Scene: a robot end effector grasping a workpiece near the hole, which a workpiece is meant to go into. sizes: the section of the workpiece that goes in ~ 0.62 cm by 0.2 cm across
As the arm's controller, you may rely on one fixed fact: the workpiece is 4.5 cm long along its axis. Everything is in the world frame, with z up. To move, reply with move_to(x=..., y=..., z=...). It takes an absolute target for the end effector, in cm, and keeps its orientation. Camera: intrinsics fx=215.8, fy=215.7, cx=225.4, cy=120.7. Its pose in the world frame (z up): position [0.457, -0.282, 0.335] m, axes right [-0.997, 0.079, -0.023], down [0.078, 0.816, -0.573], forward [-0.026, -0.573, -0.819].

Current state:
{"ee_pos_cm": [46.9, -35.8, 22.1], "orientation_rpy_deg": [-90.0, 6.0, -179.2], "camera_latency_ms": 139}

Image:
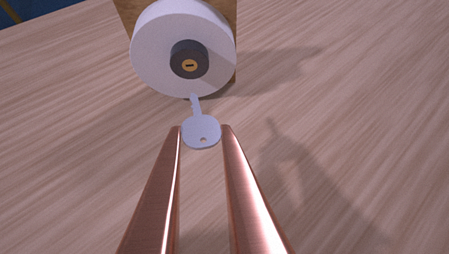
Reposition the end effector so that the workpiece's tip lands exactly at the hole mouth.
move_to(x=47.2, y=-39.0, z=22.0)
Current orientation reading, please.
[-90.0, 6.0, -179.2]
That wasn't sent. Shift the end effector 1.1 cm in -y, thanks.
move_to(x=46.9, y=-36.9, z=22.1)
